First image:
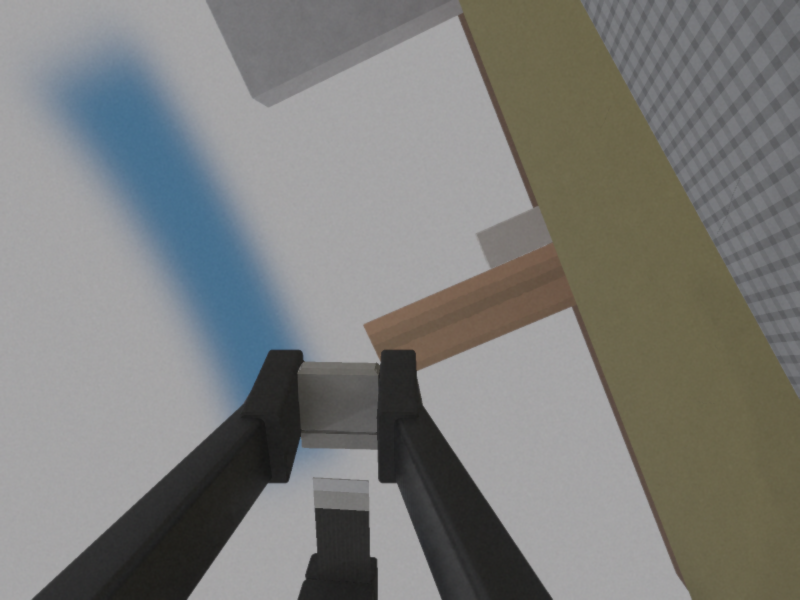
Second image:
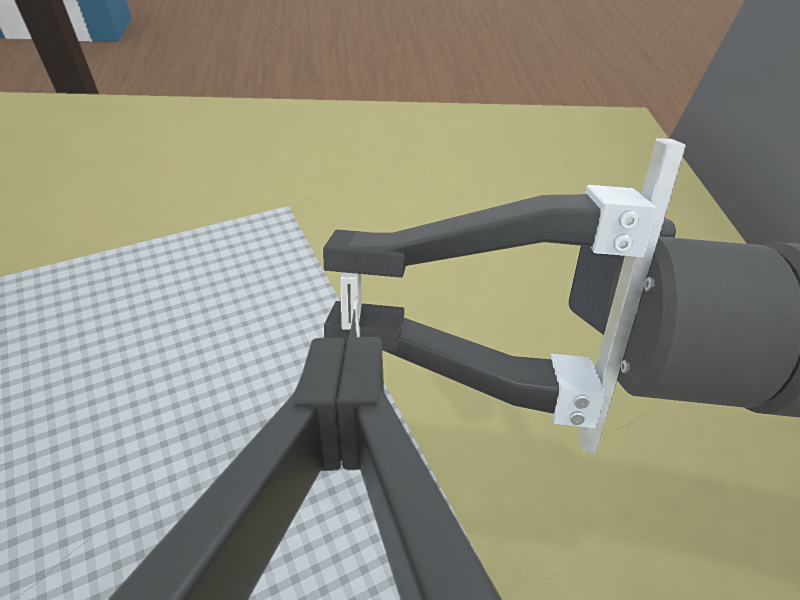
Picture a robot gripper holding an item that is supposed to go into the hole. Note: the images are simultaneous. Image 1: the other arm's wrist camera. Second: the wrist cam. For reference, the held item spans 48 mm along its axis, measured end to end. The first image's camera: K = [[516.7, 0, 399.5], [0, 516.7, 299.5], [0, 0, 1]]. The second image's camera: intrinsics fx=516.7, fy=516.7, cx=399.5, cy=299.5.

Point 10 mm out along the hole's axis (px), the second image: (346, 317)
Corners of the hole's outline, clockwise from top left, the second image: (347, 284), (350, 284), (351, 323), (348, 323)
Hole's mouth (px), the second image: (349, 304)
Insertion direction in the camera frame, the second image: [0.00, -0.44, 0.90]

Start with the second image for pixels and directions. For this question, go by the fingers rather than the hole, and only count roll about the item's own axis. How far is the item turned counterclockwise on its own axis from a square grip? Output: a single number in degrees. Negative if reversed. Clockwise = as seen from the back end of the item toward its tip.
0.0
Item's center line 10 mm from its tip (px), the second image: (355, 329)
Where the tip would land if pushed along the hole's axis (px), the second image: (359, 304)
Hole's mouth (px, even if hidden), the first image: (342, 443)
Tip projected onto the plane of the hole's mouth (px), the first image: (339, 451)

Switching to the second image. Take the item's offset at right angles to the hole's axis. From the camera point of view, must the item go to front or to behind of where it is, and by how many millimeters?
To behind, 0.7 mm

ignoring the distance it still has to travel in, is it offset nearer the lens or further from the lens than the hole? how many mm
nearer the lens, 0.7 mm
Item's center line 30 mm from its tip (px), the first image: (343, 564)

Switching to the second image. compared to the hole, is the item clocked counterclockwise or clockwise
counterclockwise

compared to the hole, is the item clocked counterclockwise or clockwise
counterclockwise
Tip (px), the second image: (357, 315)
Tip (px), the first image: (340, 479)

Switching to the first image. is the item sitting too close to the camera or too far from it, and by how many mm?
too close to the camera, 3.7 mm

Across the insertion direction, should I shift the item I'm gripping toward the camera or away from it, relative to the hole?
I should shift it away from the camera.
